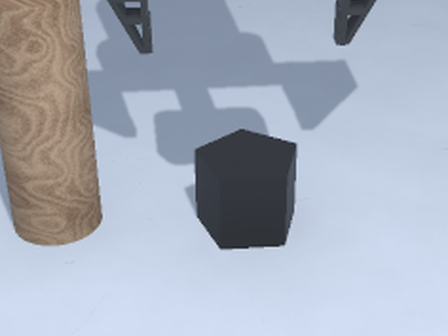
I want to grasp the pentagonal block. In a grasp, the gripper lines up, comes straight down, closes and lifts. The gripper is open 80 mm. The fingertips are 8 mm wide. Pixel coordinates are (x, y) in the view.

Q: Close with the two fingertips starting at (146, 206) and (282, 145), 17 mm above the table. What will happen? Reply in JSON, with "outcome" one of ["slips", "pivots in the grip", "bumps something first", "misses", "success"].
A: {"outcome": "success"}
